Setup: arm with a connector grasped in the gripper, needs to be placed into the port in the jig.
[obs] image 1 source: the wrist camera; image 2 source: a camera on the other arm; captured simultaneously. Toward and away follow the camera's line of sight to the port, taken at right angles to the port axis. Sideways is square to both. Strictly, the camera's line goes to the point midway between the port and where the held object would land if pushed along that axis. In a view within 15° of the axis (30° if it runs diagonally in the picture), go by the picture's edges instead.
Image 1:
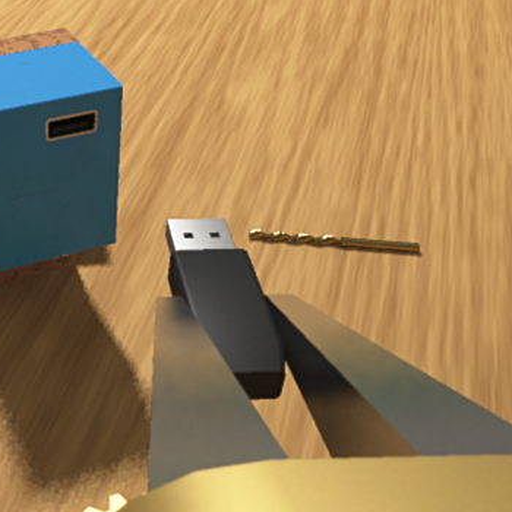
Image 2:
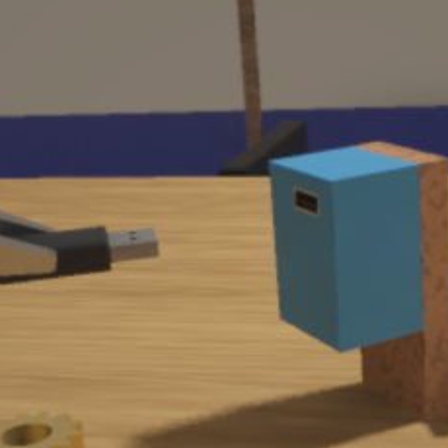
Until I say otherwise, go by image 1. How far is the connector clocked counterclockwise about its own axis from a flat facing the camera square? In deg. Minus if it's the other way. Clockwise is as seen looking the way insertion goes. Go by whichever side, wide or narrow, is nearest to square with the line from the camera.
-20
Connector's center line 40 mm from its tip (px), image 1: (240, 369)
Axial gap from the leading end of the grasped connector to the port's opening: 47.9 mm
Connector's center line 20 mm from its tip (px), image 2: (76, 251)
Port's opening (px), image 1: (71, 125)
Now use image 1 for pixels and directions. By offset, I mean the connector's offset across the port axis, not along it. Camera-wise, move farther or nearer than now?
Nearer
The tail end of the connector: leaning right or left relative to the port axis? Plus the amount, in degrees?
Left, 15 degrees
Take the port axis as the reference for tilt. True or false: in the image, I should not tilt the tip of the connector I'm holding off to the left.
False
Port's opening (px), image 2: (306, 201)
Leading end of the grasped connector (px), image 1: (194, 227)
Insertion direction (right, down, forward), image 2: [0.87, -0.21, 0.45]
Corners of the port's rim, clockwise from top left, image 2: (294, 189), (317, 196), (318, 214), (295, 206)
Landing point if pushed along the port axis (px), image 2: (320, 208)
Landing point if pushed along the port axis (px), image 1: (100, 121)
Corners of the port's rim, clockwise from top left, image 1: (48, 121), (94, 112), (94, 129), (48, 138)
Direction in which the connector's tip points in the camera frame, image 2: [0.98, -0.13, 0.17]
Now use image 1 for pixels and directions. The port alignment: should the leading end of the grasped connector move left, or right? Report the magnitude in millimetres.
Left, 6.0 mm
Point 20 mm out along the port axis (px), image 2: (241, 214)
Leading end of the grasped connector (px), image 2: (156, 241)
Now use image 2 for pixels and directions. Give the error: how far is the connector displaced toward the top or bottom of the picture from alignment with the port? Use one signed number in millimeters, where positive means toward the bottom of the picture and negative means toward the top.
+2.7 mm
